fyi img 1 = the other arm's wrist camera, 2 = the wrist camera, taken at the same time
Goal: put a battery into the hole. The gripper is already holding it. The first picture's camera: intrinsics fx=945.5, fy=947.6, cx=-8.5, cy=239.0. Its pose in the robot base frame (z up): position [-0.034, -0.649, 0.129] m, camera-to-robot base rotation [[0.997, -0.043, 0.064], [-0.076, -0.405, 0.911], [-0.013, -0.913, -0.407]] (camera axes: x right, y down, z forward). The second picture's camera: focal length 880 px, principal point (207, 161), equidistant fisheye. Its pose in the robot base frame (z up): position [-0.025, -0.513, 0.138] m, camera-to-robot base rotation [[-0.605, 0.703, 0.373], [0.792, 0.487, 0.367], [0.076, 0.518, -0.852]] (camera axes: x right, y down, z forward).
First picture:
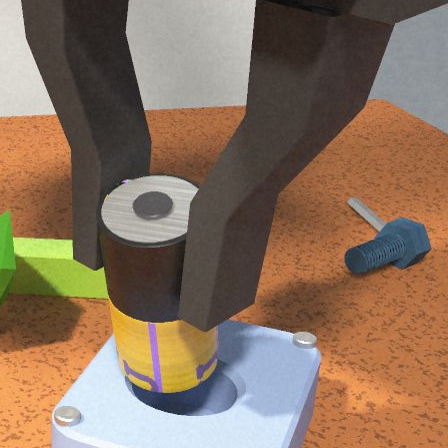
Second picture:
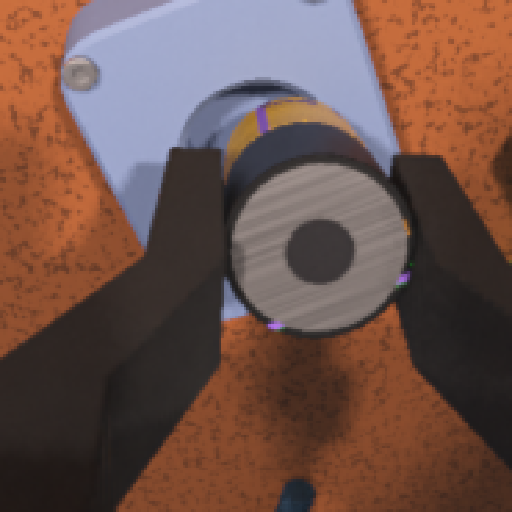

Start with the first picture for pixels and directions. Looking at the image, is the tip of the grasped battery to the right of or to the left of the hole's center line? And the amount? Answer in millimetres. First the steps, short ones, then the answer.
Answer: Leading end at (167, 354), hole at (184, 381)
Gap along the axis ≈ 5.4 mm
Pushed straight in, it lands at (166, 372)
Its miss has a component of 18.9 px to the left
Scale that way ≈ 3.91 px/mm
Offset = 18.9 / 3.91 = 4.8 mm
Answer: 4.8 mm left

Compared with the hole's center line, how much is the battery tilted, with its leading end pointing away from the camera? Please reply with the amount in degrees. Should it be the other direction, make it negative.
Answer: +18

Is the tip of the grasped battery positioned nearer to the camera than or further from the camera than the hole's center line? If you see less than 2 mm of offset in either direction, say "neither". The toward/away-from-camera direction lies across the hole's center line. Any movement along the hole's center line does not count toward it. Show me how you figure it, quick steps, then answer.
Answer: The first picture: leading end at (167, 354), hole at (184, 381)
The second picture: leading end at (293, 165), hole at (257, 151)
Let g be the gap along the axis, d the offset away from the first picture's camera, and s the offset to the right in the first picture
s ≈ -4.8 mm
In the first picture it looks 6.4 mm out along the axis: 0.85 g + 0.53 d + 0.01 s = 6.4
In the second picture it looks 4.1 mm out along the axis: 0.52 g + 0.79 d + 0.33 s = 4.1
Solving: g = 5.3 mm, d = 3.7 mm
Answer: Further

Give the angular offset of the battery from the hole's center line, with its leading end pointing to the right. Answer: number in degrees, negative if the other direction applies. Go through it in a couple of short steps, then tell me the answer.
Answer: Leading end at (167, 354)
50 mm back along its center line: (152, 207)
If it were straight, that would be at (180, 173)
The difference has a component of 24.0 px to the left
At about 4.36 px/mm, that's 24.0 / 4.36 = 5.5 mm
Its rear end leans asin(5.5 / 50) = 6° that way, so its leading end points to the right
Answer: +6
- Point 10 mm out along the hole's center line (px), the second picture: (264, 179)
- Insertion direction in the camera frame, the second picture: [-0.08, -0.52, 0.85]
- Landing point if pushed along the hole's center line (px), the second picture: (288, 150)

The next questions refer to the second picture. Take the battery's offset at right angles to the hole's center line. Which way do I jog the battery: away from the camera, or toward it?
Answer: toward

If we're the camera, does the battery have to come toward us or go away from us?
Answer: toward us
